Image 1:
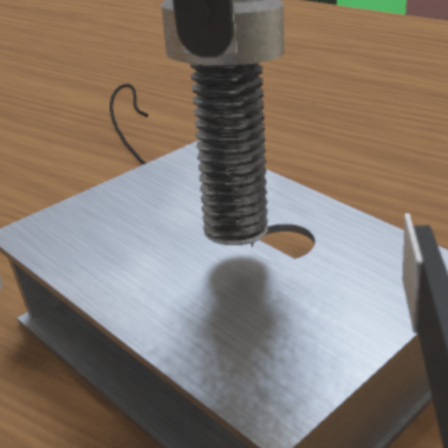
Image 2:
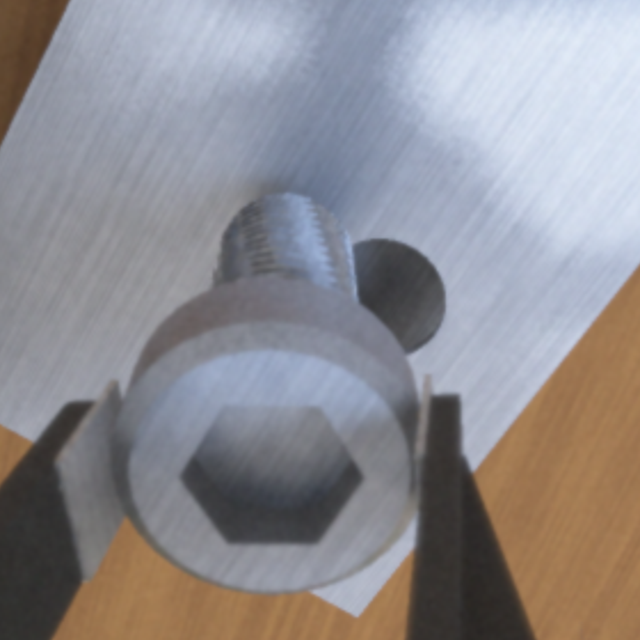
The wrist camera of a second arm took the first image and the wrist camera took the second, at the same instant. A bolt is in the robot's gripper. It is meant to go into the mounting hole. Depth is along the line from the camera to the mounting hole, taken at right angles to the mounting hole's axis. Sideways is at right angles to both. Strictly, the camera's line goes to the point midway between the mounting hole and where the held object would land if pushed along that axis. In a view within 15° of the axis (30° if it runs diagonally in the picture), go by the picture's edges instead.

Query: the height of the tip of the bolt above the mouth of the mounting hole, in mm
11.8
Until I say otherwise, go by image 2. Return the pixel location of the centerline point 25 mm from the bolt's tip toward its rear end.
x=283, y=316
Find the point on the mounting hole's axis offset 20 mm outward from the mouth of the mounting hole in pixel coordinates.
x=371, y=348
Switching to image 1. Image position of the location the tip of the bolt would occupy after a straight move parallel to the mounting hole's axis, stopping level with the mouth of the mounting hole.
x=239, y=263
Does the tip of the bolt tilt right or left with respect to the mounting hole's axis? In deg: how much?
2° left
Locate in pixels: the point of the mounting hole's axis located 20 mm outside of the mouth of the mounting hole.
x=280, y=188
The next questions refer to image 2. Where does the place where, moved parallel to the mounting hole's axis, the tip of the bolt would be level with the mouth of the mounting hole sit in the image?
x=298, y=231
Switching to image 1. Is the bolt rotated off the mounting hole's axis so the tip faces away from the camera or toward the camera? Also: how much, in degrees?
8° toward
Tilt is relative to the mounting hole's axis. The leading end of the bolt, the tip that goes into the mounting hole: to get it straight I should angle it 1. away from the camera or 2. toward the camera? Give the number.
1
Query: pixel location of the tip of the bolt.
x=236, y=231
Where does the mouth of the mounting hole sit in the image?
x=283, y=241
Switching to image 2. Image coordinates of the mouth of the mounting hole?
x=382, y=300
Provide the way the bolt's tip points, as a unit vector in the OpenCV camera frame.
[-0.14, -0.47, 0.87]
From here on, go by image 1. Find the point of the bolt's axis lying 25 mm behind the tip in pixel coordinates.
x=231, y=153
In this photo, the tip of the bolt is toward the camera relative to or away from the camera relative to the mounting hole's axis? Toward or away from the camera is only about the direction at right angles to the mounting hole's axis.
toward
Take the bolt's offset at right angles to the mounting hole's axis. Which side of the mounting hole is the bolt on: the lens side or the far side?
the lens side
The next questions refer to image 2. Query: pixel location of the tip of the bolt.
x=286, y=254
